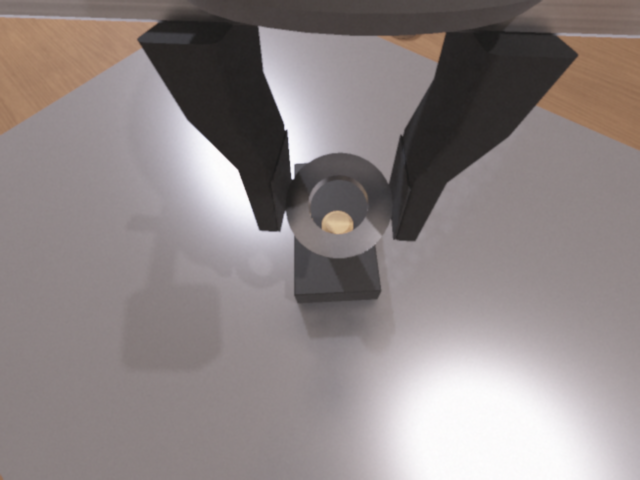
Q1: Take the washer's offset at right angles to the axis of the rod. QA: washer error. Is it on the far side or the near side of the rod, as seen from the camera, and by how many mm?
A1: Near side, 25.0 mm

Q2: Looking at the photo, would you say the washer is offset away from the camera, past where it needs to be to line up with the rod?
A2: No

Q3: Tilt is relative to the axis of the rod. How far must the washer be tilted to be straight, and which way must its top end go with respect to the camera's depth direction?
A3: 19 degrees, top end away from the camera

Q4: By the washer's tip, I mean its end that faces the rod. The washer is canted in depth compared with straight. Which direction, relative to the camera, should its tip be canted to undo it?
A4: Toward the camera
